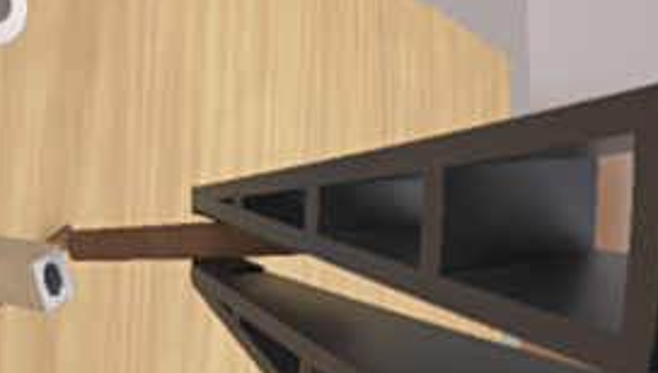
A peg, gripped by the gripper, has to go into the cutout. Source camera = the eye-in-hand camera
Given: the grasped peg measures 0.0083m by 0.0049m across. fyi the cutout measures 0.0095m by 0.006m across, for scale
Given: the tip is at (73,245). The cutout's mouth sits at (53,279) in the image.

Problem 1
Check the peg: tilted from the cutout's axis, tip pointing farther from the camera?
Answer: yes
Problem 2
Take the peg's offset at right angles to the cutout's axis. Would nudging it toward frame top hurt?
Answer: Yes
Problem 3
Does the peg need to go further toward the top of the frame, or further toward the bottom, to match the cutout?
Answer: Further toward the bottom
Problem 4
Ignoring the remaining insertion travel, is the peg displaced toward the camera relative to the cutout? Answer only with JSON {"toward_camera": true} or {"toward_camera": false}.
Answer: {"toward_camera": false}
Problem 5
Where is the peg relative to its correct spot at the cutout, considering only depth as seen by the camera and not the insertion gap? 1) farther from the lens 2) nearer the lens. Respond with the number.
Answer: 1
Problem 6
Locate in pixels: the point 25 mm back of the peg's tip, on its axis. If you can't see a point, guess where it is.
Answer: (143,243)
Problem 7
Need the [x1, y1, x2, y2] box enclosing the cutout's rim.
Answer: [44, 262, 62, 295]
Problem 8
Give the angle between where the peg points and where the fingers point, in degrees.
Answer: 29
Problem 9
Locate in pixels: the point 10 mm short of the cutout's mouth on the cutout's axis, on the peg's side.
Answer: (81,284)
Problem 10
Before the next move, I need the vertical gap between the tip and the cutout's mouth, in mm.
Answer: 2.3
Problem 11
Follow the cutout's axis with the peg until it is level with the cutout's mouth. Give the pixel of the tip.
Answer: (67,244)
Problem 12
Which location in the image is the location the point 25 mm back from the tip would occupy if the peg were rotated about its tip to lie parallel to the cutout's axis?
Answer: (149,256)
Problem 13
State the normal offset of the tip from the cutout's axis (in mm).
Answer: 9.9
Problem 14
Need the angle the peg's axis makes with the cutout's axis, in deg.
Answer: 9
